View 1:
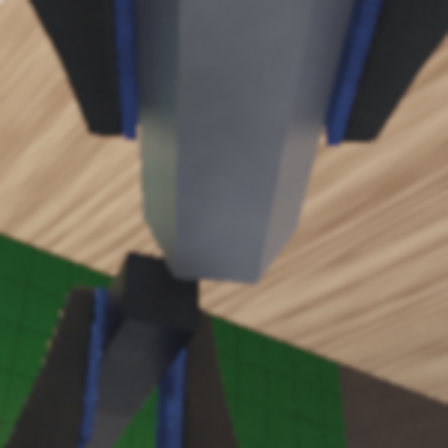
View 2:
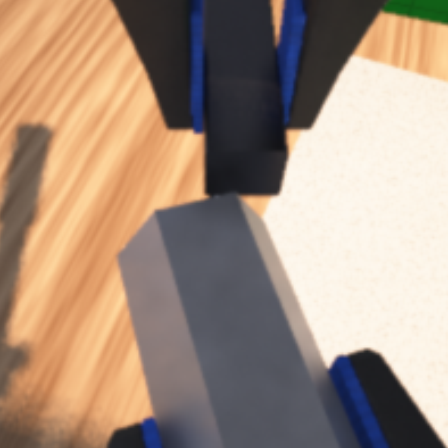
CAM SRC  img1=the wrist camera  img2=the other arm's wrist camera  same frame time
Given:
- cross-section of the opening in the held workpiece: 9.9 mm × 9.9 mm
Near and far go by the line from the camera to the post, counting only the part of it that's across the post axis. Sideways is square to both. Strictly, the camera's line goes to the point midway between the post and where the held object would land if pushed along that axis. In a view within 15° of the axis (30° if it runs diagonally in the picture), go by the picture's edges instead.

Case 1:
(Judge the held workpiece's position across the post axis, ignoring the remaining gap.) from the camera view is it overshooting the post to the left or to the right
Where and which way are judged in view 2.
to the left
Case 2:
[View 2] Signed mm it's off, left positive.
6.5 mm
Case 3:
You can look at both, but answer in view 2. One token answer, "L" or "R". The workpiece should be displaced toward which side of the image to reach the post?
R
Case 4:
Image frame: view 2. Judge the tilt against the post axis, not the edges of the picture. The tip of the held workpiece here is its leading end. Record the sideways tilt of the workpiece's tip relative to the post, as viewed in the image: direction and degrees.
Left, 17°
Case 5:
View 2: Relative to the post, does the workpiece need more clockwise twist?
Yes.
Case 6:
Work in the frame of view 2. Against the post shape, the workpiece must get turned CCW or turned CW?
CW
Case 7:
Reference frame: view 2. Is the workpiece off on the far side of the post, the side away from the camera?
Yes
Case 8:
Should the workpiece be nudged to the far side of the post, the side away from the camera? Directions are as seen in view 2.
No
